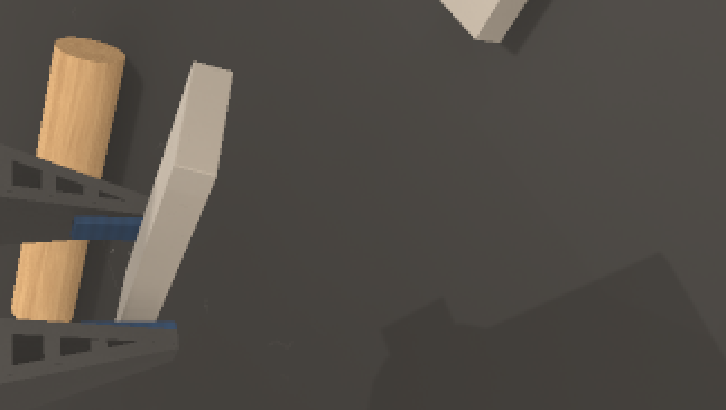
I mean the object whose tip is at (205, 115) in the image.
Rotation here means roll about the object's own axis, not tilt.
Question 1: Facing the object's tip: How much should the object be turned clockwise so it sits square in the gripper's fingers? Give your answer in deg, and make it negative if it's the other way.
-14
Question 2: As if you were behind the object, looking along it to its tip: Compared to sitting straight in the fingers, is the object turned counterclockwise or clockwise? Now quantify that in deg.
counterclockwise, 14°
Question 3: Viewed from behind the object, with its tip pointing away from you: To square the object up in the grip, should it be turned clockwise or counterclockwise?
clockwise
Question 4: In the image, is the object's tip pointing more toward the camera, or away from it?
toward
